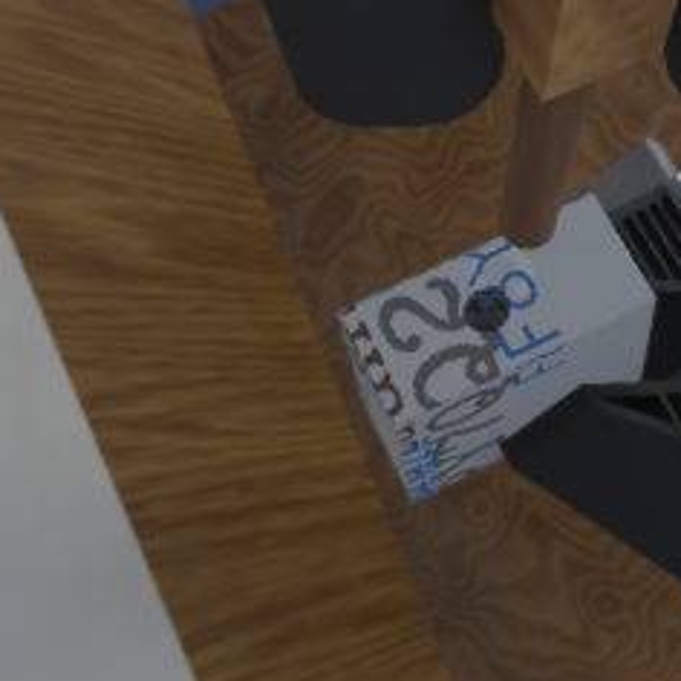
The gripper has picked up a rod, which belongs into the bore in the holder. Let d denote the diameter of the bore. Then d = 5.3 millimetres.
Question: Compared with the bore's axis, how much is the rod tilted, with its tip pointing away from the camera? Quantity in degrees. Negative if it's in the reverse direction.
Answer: +1.0
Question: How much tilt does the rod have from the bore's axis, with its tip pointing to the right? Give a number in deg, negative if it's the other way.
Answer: -5.2
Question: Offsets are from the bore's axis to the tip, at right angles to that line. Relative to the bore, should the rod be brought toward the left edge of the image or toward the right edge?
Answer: It should be brought toward the left edge.
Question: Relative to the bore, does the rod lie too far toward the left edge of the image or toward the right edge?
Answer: It lies too far toward the right edge.
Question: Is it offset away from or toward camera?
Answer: Toward
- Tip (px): x=526, y=223
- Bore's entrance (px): x=485, y=310
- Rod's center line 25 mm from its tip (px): x=566, y=42
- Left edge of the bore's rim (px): x=461, y=311
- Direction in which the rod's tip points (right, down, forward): [-0.10, 0.44, 0.89]
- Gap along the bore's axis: 57.0 mm
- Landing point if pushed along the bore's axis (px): x=527, y=455
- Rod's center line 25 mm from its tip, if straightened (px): x=526, y=36
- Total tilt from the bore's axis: 5.3 degrees
